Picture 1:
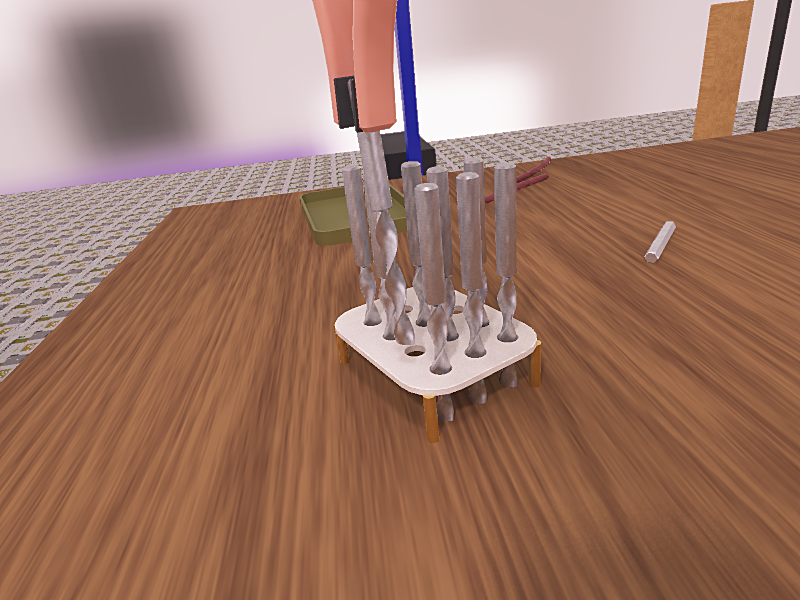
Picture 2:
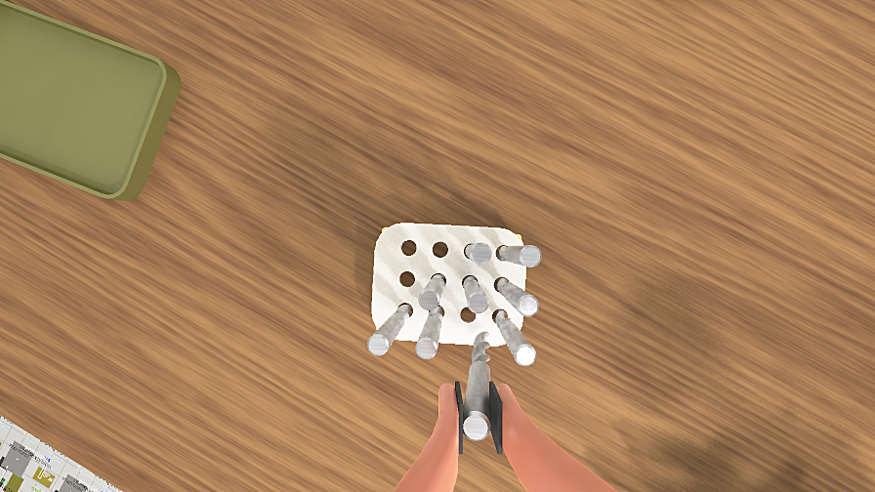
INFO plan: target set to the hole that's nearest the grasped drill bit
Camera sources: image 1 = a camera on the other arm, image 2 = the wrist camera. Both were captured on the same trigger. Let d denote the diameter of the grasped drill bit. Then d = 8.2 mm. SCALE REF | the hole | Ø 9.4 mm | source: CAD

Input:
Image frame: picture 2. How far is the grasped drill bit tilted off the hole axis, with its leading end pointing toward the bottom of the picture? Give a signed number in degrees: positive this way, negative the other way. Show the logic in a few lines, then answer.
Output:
Leading end at [482, 335]
50 mm back along its center line: [480, 366]
If it were straight, that would be at [491, 365]
The difference has a component of 0.9 px toward the bottom of the picture
At about 2.45 px/mm, that's 0.9 / 2.45 = 0.4 mm
Its back end leans asin(0.4 / 50) = 0° that way
Answer: 0
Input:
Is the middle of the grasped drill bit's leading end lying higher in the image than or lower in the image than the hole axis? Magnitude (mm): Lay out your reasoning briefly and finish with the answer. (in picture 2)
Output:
Leading end at [482, 335], hole at [468, 314]
Gap along the axis ≈ 11.1 mm
Pushed straight in, it lands at [481, 331]
Its miss has a component of 16.3 px toward the bottom of the picture
Scale that way ≈ 1.74 px/mm
Offset = 16.3 / 1.74 = 9.4 mm
Answer: Lower, 9.4 mm
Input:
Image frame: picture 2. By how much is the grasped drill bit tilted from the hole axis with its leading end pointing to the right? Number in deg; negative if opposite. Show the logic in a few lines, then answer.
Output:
Leading end at [482, 335]
50 mm back along its center line: [480, 366]
If it were straight, that would be at [491, 365]
The difference has a component of 11.5 px to the left
At about 2.46 px/mm, that's 11.5 / 2.46 = 4.7 mm
Its back end leans asin(4.7 / 50) = 5° that way, so its leading end points to the right
Answer: 5
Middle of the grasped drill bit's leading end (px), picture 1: [405, 342]
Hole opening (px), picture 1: [415, 350]
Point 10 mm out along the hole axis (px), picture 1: [413, 330]
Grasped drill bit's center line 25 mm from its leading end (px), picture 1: [395, 285]
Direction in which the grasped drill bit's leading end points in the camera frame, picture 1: [0.16, 0.92, 0.36]
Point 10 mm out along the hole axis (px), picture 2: [468, 318]
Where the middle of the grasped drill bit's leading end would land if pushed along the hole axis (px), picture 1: [408, 365]
